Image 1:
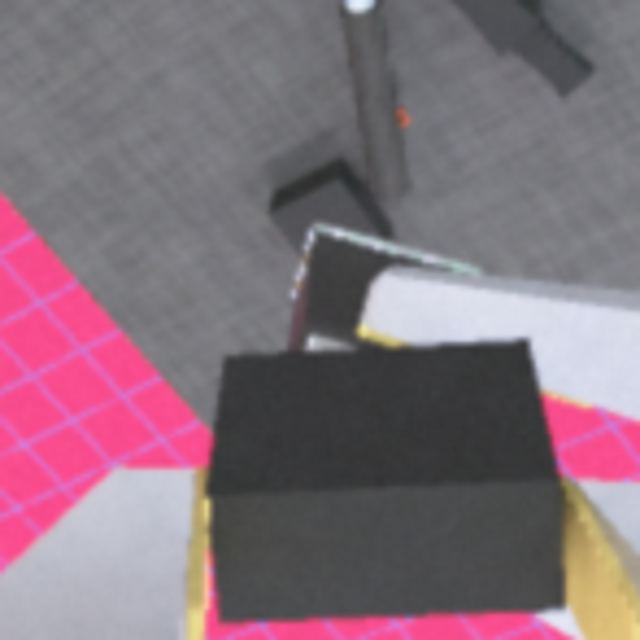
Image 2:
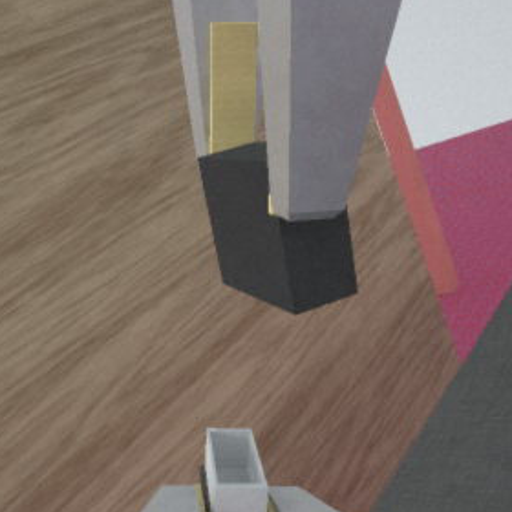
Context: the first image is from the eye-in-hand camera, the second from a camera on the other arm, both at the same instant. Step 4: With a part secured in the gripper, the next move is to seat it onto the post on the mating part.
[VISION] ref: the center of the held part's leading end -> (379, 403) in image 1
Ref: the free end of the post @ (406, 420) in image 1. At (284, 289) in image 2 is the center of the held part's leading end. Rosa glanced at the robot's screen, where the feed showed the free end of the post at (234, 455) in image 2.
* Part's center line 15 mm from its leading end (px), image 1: (382, 487)
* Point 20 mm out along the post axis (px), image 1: (414, 472)
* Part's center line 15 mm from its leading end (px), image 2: (271, 208)
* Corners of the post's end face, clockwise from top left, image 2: (206, 428), (250, 428), (268, 488), (215, 487)
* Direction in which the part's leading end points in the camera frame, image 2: [0.22, 0.90, 0.37]
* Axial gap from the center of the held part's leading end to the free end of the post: 3.08 cm
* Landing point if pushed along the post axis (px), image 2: (274, 441)
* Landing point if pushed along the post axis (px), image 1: (373, 333)
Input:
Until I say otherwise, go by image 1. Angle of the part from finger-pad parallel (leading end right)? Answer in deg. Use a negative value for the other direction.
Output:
3
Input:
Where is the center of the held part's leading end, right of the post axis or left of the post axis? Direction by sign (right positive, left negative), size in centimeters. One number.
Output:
-0.39
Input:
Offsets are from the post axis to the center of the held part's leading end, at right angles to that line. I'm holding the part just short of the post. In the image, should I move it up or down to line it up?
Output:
down
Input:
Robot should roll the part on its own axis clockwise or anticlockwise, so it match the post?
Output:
clockwise
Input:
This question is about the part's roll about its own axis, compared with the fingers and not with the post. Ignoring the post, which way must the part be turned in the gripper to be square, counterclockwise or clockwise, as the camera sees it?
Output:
It must be turned clockwise in the gripper.
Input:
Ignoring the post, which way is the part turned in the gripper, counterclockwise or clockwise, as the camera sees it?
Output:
It's turned counterclockwise in the gripper.
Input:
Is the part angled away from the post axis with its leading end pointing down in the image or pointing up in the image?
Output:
Up
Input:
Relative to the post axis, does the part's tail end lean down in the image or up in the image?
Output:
Down
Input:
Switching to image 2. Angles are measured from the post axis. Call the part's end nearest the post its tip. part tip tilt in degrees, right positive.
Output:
13
